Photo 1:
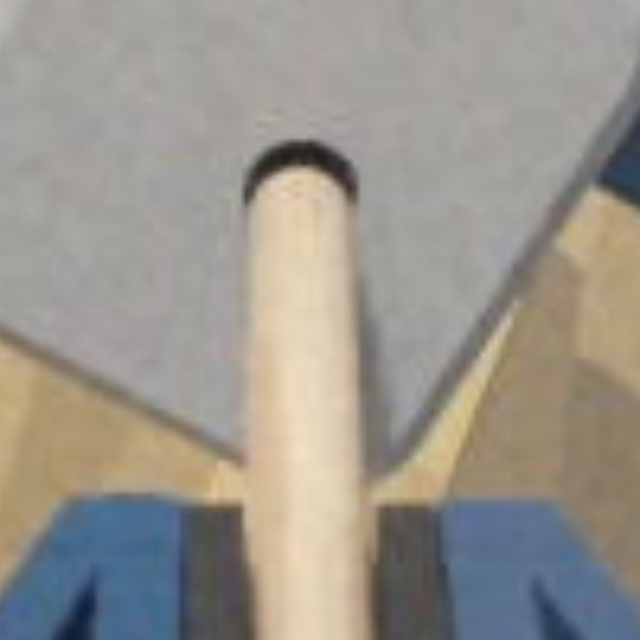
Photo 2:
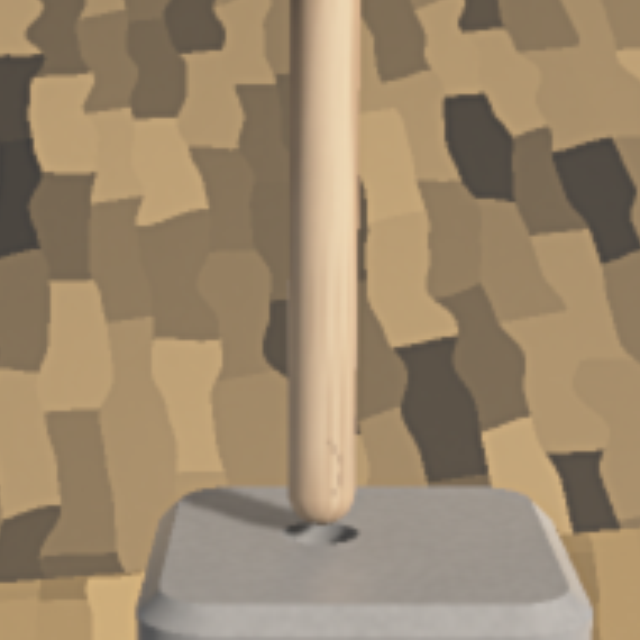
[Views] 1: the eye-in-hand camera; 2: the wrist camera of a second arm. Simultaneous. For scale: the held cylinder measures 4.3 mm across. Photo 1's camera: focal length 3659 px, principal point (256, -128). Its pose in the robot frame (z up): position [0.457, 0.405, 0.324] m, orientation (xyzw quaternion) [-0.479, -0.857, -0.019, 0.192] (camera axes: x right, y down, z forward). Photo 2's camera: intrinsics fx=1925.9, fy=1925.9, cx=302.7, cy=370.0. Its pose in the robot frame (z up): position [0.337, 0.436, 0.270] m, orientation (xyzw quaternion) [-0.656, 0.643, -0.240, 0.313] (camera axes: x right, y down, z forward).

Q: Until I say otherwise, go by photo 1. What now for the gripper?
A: It's lined up and straight, so slide it straight in.
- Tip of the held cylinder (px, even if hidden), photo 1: (299, 200)
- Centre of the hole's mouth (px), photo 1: (301, 194)
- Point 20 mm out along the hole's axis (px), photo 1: (310, 396)
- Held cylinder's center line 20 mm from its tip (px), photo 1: (304, 404)
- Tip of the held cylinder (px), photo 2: (320, 523)
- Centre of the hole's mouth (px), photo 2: (319, 533)
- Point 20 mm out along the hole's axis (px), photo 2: (320, 223)
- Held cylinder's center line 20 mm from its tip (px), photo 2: (323, 213)
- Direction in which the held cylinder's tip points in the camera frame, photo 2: [-0.01, 0.98, 0.19]
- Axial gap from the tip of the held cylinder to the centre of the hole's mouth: 0.6 mm
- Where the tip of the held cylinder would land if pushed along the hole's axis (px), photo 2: (320, 533)
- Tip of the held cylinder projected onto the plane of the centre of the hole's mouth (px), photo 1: (299, 194)
